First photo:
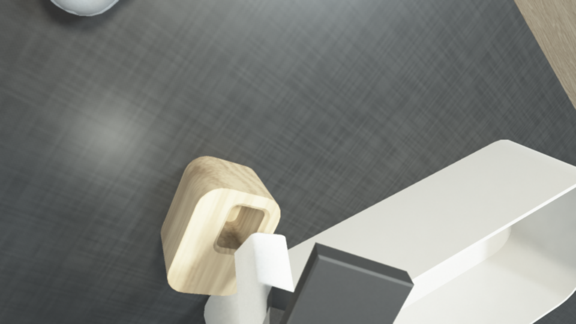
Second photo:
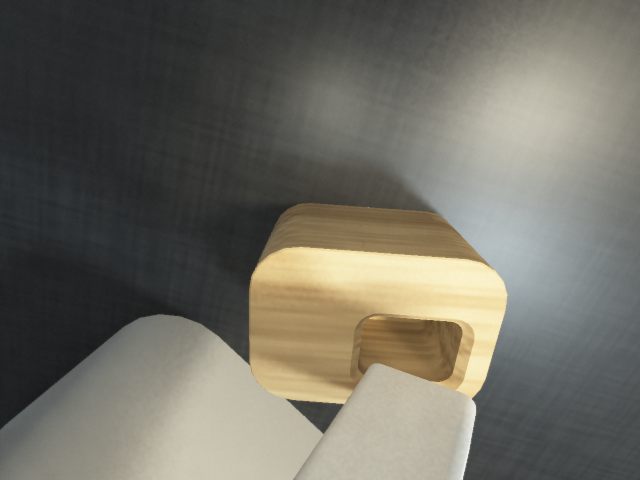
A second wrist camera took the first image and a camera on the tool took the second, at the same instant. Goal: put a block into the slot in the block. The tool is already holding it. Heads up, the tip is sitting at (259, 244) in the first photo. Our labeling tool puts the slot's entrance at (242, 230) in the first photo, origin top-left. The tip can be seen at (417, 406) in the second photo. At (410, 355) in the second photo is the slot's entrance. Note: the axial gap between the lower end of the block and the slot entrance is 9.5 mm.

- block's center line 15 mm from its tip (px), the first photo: (263, 277)
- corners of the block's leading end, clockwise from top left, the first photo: (253, 231), (284, 235), (263, 255), (234, 253)
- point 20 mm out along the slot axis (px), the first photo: (255, 258)
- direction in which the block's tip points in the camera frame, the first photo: [-0.16, -0.78, 0.60]
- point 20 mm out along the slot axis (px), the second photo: (433, 429)
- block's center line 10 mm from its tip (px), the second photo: (401, 442)
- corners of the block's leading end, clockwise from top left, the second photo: (373, 361), (473, 397), (463, 454), (370, 414)
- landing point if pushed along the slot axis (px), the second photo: (408, 374)
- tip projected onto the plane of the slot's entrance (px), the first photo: (252, 232)

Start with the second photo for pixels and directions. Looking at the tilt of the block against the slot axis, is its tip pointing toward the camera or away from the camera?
away

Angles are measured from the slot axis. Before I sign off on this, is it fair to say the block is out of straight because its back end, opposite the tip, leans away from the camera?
No

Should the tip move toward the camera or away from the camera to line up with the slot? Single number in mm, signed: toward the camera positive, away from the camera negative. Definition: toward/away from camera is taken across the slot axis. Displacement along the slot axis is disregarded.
+5

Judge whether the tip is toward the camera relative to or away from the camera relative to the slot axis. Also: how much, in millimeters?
away, 5 mm

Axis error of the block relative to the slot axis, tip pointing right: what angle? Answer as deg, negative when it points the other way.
+27

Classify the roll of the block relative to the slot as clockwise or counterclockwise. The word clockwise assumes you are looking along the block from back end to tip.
counterclockwise
